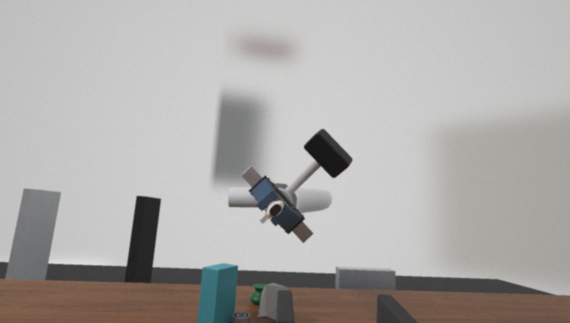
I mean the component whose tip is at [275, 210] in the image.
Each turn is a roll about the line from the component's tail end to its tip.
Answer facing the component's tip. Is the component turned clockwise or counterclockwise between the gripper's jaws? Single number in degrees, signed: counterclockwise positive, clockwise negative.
0
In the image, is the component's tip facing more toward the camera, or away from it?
toward
